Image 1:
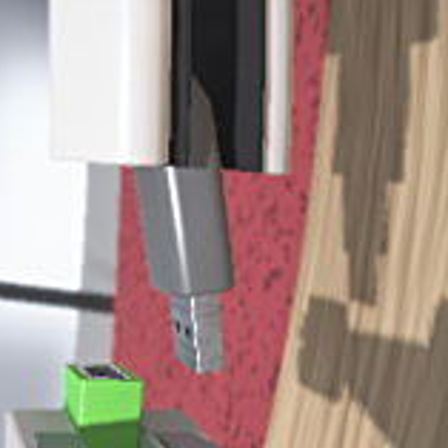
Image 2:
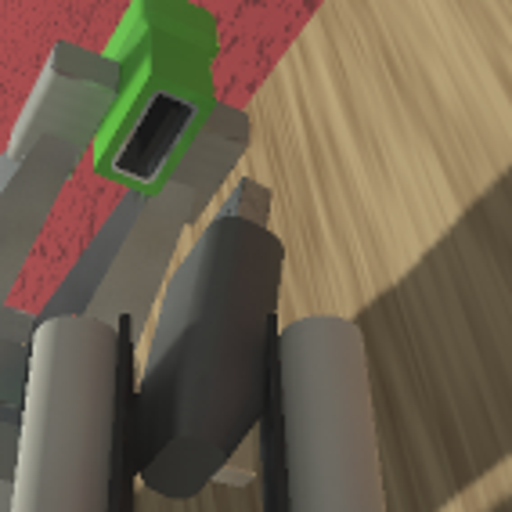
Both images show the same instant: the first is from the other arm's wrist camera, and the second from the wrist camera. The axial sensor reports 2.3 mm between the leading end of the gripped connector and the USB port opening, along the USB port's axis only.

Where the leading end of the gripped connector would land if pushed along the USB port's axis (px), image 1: (199, 378)
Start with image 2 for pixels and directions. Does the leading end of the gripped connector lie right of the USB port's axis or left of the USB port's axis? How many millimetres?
Right, 10.0 mm
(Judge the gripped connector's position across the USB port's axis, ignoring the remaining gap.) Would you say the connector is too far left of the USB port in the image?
No
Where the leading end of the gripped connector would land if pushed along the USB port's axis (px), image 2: (235, 202)
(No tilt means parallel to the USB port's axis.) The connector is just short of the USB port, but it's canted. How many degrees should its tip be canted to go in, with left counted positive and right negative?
+12°
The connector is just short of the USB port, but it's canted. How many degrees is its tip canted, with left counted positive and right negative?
-12°
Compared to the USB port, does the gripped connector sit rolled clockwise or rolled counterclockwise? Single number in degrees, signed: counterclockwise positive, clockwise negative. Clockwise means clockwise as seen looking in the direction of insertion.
1
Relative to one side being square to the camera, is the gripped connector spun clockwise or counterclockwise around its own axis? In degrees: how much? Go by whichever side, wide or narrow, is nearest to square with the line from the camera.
Clockwise, 20°
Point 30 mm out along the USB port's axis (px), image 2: (159, 292)
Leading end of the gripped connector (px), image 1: (200, 363)
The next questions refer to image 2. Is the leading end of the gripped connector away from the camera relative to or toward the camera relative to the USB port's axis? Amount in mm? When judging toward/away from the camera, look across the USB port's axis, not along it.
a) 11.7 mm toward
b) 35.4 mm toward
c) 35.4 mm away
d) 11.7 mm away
d
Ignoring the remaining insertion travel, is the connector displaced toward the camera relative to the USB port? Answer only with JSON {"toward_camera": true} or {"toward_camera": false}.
{"toward_camera": false}
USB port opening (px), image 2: (153, 137)
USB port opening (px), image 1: (102, 372)
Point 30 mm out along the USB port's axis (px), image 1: (107, 178)
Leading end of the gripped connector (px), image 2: (236, 212)
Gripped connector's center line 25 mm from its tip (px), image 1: (180, 201)
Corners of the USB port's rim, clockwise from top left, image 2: (158, 92), (194, 108), (148, 180), (113, 166)
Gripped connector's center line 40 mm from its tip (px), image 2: (190, 434)
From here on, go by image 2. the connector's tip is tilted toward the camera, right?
no
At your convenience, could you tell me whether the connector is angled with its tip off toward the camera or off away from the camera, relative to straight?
Away
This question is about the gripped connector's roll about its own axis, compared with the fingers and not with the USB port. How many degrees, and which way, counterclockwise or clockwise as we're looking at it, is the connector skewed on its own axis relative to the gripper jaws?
28 degrees clockwise
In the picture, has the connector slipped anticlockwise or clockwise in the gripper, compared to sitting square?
clockwise
